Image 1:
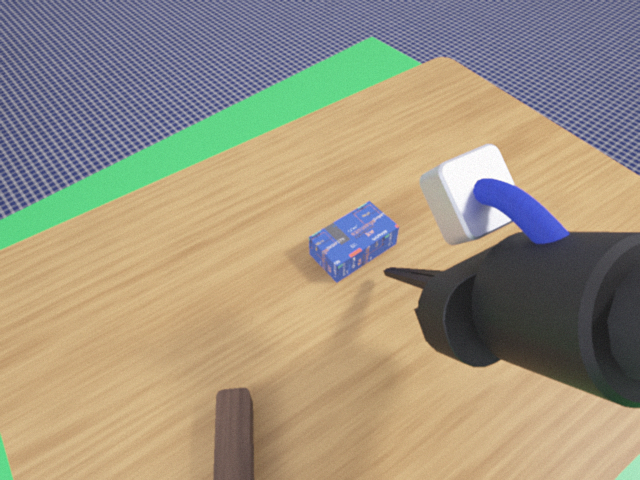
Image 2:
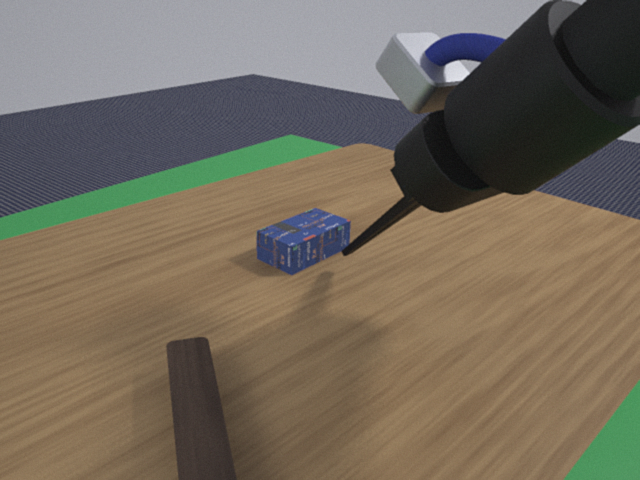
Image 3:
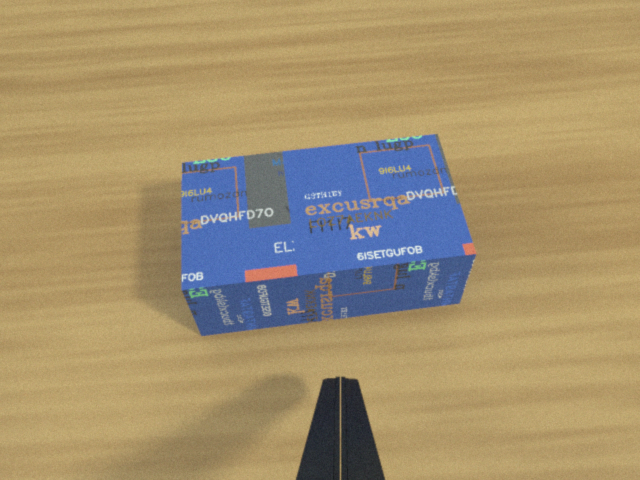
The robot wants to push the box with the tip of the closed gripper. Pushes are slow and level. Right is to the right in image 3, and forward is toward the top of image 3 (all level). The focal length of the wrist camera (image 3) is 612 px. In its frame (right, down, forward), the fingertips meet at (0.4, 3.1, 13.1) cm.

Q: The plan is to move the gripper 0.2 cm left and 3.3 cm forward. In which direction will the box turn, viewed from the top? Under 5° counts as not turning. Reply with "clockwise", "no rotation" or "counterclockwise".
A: no rotation
